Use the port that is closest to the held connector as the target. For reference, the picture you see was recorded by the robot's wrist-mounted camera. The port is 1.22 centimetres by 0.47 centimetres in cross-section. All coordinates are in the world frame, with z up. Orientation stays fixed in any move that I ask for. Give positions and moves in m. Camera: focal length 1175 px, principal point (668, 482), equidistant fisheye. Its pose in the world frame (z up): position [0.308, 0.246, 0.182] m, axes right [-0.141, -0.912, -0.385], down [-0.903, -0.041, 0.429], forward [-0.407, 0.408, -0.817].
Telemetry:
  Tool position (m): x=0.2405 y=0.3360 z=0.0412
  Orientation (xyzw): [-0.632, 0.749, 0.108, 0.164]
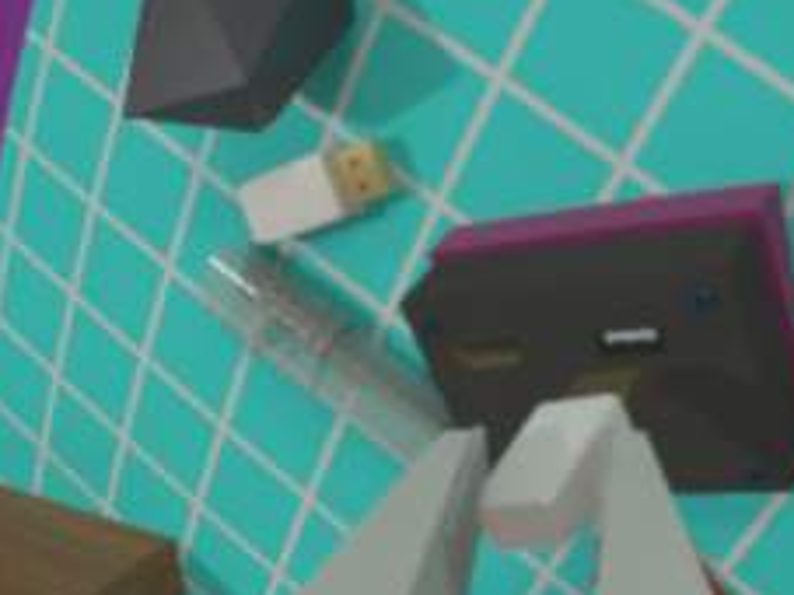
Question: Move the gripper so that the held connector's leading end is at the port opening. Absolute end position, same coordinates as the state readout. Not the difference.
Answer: x=0.2444 y=0.3365 z=0.0322

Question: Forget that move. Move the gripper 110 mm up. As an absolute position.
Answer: x=0.2405 y=0.3360 z=0.1512
